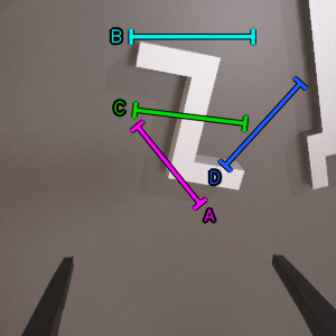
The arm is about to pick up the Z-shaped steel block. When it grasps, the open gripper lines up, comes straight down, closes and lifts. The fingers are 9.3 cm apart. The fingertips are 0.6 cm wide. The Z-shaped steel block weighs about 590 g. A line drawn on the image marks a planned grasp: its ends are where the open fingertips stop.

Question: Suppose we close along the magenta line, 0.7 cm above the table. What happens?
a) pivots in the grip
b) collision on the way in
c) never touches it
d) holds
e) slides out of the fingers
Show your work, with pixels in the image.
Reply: Open fingertips: (137, 126) and (200, 203)
Way in: clear.
The fingers overlap it by 1.6 cm from their tips.
They meet a corner or a slope.
That's too steep for friction to hold.
Answer: e
